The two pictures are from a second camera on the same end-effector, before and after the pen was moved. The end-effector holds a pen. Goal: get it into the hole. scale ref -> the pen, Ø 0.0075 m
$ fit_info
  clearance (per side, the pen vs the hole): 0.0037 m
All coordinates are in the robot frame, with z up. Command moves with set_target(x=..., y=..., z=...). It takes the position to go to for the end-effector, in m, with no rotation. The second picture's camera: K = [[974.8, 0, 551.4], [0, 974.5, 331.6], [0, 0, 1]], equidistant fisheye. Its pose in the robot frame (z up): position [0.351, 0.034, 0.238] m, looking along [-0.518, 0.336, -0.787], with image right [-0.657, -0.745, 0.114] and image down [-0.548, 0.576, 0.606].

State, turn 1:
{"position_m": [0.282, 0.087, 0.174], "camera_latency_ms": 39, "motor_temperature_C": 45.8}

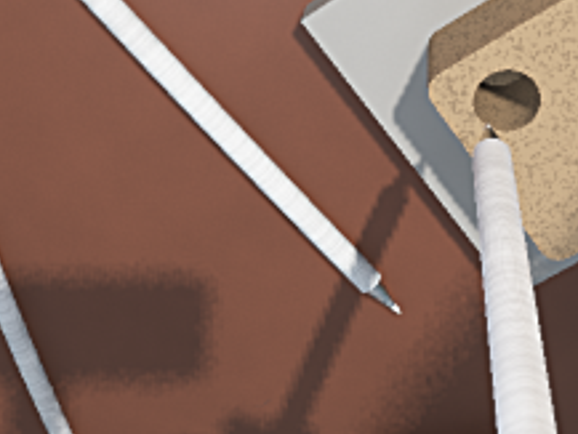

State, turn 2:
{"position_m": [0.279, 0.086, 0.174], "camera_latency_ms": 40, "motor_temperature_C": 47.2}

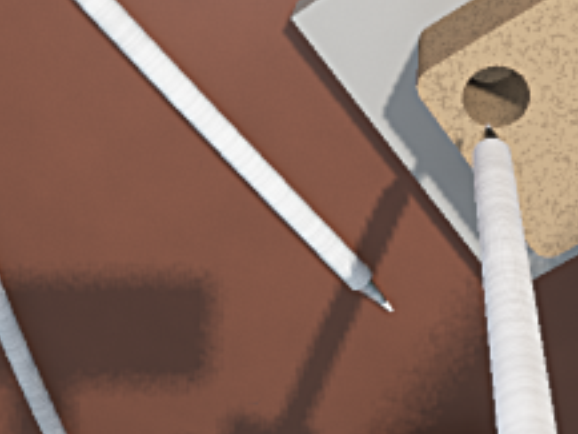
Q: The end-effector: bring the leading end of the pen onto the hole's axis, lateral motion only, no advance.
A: set_target(x=0.277, y=0.084, z=0.174)
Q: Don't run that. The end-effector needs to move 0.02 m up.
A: set_target(x=0.279, y=0.086, z=0.194)
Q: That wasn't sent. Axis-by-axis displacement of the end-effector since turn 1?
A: [-0.003, -0.001, 0.000]
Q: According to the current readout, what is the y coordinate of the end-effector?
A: 0.086 m
